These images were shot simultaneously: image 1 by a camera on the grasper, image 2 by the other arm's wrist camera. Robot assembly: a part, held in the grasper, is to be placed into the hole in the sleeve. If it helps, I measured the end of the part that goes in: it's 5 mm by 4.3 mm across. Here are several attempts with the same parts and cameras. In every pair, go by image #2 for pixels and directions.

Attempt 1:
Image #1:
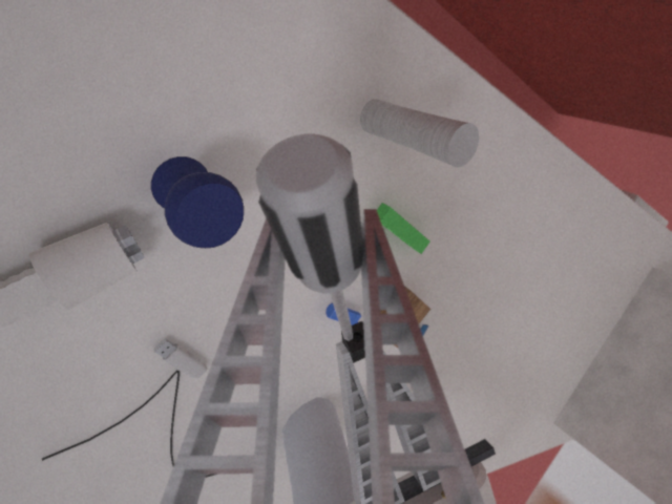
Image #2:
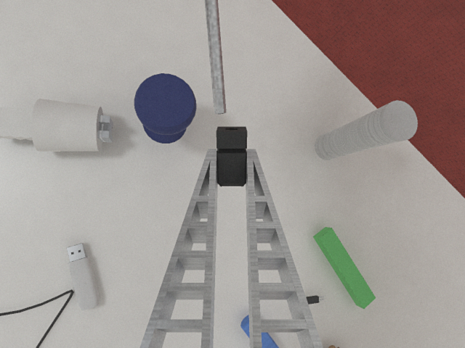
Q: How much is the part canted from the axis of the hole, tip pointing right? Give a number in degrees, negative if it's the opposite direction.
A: +4
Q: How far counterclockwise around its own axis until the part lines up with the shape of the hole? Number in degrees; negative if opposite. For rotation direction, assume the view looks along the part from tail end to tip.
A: +23
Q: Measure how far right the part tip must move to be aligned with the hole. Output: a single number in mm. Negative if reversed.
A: +5

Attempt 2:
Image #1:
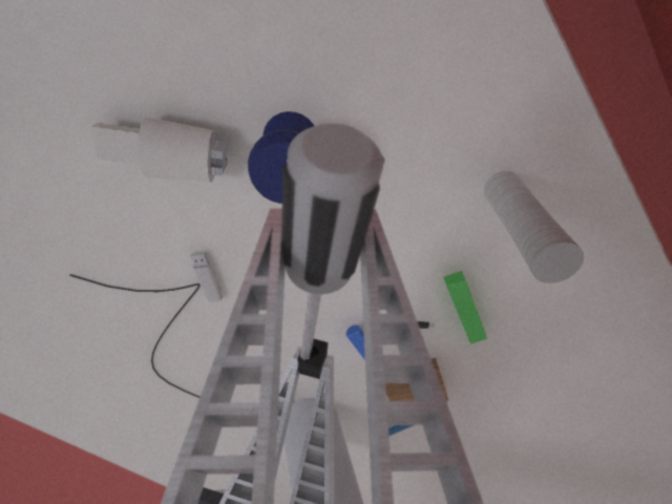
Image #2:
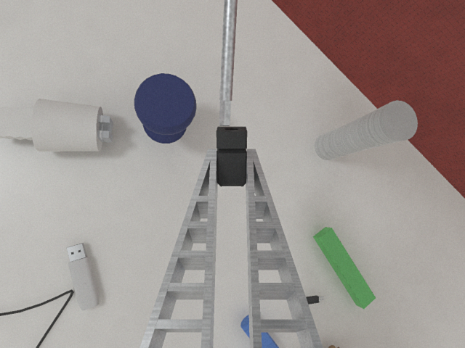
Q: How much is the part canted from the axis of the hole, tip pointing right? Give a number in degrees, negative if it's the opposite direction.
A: -3
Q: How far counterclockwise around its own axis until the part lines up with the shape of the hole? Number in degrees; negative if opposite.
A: +3
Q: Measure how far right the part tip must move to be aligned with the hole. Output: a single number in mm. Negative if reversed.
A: +3

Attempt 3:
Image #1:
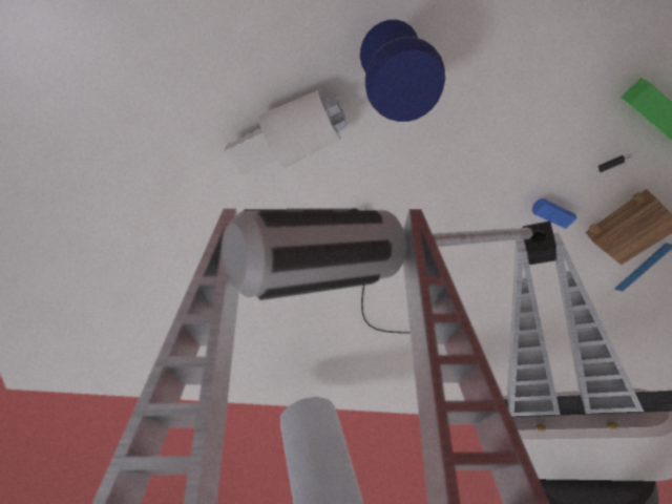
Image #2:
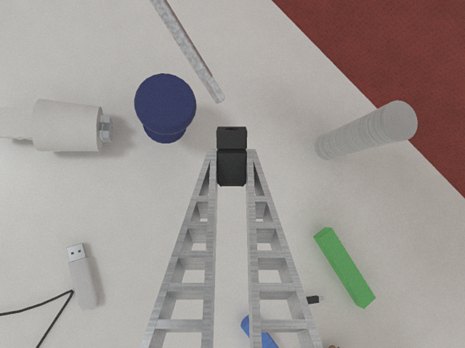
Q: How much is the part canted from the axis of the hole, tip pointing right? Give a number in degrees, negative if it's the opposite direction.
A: +31
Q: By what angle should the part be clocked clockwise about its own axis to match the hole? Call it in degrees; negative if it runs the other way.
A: 0
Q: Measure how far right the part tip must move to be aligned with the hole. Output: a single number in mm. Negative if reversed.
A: +4

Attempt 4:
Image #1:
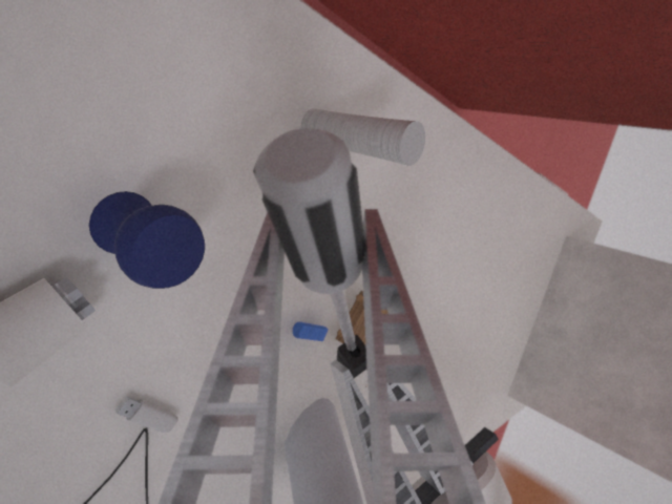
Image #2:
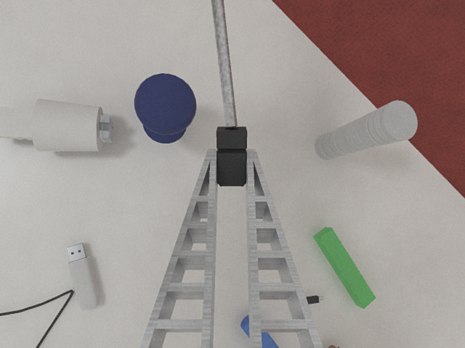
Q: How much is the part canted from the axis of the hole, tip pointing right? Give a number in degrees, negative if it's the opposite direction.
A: +7
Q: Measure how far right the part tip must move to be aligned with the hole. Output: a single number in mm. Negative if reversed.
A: 0

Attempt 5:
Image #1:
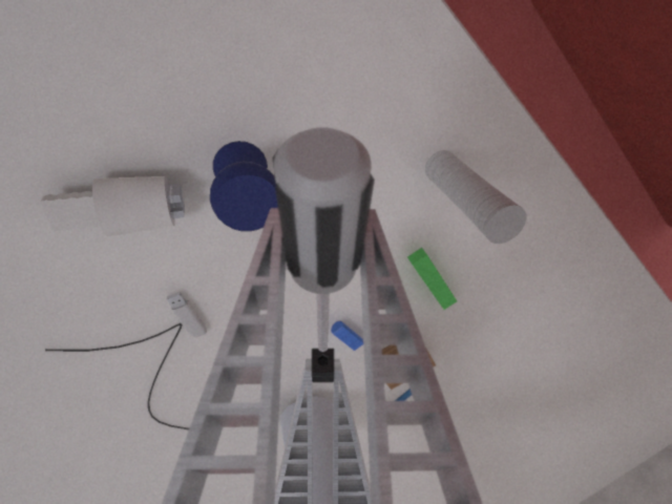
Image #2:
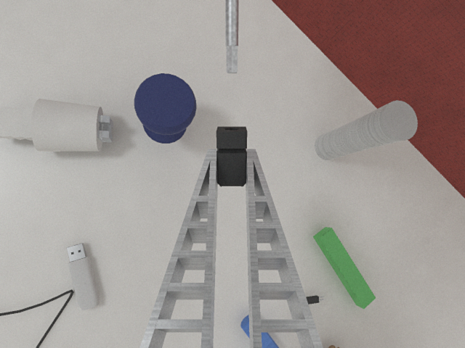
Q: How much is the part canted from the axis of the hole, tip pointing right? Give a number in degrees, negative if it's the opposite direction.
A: 0
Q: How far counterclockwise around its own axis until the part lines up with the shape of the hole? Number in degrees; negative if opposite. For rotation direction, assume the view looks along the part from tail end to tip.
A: 0
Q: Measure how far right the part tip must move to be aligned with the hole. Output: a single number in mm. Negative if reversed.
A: 0

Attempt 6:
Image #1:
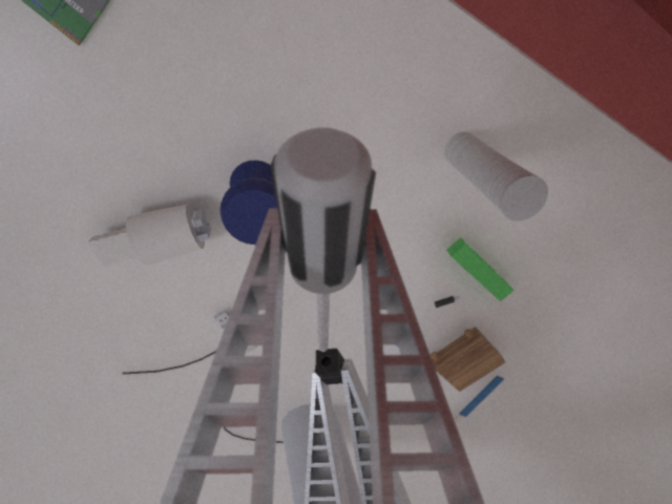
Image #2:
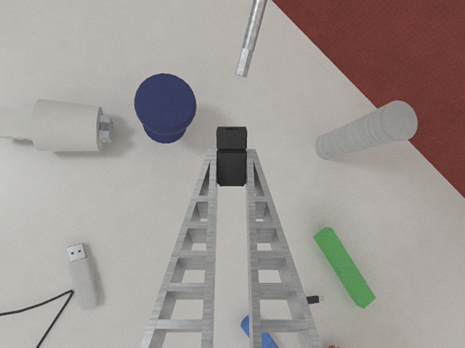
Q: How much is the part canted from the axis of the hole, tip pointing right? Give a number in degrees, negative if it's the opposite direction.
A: -15
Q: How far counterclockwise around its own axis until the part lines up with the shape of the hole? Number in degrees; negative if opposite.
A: -10
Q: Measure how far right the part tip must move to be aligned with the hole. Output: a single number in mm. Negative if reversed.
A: -4
